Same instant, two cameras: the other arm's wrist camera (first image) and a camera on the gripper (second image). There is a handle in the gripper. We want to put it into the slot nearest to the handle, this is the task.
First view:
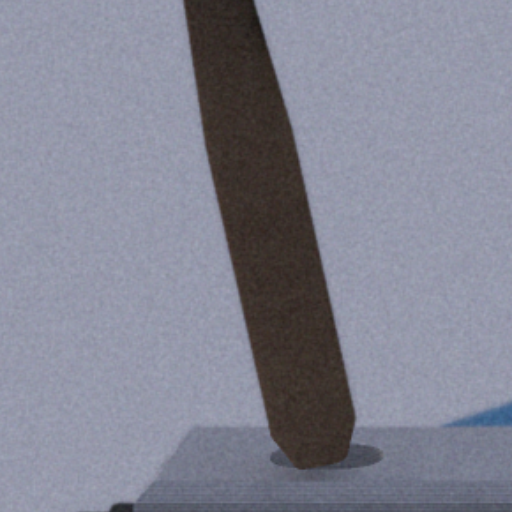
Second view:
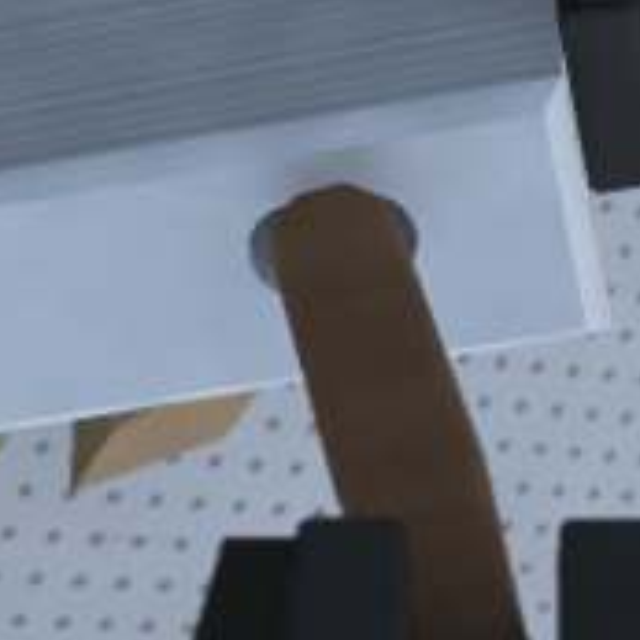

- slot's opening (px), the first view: [327, 455]
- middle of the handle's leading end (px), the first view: [321, 461]
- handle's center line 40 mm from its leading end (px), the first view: [241, 102]
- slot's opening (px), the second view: [332, 246]
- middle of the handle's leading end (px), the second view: [323, 206]
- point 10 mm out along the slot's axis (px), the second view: [327, 325]
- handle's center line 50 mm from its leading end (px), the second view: [454, 613]
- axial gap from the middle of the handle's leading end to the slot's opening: 1 mm
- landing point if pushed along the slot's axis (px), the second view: [323, 200]
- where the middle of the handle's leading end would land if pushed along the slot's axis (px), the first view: [321, 468]

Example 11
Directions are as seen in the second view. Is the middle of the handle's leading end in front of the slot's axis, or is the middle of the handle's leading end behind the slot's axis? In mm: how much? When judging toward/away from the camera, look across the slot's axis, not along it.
in front, 4 mm

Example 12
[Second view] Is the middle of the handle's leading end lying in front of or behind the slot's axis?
in front

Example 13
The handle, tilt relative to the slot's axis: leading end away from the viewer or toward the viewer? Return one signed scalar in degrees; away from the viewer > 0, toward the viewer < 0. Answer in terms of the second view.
6

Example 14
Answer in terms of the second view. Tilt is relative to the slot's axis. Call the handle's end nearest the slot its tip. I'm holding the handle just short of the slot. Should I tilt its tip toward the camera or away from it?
Toward the camera.

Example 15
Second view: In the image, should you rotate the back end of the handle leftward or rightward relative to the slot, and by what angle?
Leftward, 10°

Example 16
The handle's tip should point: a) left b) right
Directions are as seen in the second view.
b

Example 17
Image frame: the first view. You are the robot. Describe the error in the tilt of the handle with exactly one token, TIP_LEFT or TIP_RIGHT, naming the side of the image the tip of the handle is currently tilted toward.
TIP_RIGHT

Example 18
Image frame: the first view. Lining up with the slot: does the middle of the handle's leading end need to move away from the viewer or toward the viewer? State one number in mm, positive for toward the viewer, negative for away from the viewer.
-4
